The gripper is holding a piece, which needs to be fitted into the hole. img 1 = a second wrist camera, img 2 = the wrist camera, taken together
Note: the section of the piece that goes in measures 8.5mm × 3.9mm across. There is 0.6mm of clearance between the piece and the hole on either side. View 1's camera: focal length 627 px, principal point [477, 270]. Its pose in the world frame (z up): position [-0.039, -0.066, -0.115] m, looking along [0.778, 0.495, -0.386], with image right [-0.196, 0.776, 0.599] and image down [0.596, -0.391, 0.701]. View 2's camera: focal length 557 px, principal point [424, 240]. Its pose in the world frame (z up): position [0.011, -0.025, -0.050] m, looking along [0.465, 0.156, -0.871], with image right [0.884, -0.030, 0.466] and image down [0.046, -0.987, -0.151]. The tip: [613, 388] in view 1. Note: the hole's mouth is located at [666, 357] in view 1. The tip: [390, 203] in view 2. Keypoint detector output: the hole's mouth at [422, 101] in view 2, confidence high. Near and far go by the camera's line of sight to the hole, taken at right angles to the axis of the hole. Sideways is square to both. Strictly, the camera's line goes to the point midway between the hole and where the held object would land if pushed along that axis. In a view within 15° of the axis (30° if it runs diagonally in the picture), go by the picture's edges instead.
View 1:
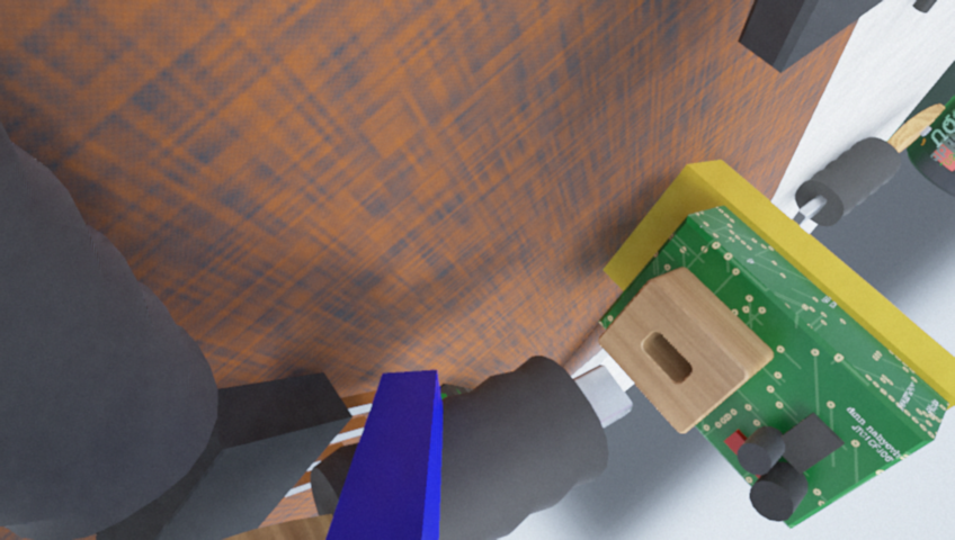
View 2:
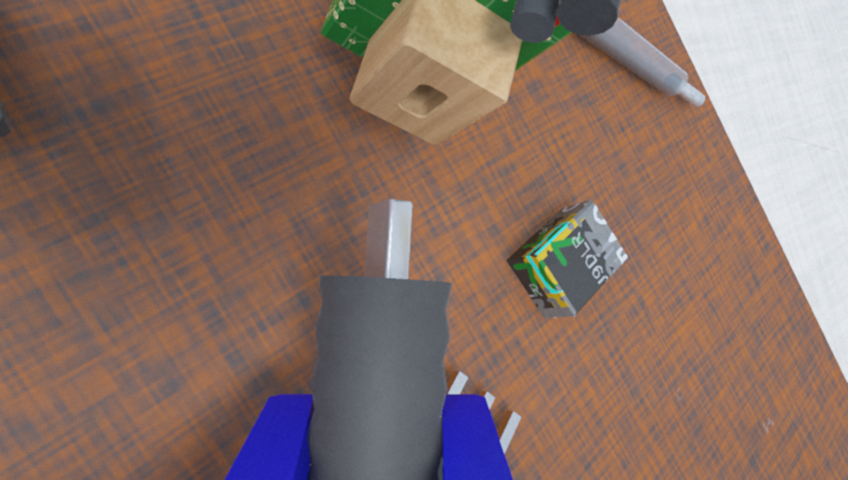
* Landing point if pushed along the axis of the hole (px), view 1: [667, 356]
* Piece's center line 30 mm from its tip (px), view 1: [457, 474]
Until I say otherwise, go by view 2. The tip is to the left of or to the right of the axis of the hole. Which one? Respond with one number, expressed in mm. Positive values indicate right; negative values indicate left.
-0.3
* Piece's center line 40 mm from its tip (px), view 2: [373, 470]
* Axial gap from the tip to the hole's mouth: 18.8 mm
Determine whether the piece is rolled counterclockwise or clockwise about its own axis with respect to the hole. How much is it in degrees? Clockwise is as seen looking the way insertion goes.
Clockwise, 4°
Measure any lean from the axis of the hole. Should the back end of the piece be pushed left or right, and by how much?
Left, 13°
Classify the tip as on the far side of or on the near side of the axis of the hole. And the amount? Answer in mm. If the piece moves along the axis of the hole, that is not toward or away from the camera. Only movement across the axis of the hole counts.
Near side, 0.1 mm
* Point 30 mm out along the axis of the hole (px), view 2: [371, 272]
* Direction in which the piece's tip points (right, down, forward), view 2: [0.05, -0.99, 0.10]
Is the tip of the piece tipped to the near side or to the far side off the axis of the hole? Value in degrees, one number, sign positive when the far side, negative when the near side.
-10
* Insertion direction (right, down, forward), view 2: [0.25, -0.92, 0.29]
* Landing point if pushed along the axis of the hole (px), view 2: [420, 101]
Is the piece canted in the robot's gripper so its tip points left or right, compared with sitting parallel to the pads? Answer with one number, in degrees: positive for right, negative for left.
3
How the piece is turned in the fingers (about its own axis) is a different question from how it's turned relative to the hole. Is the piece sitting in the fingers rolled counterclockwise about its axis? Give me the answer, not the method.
No
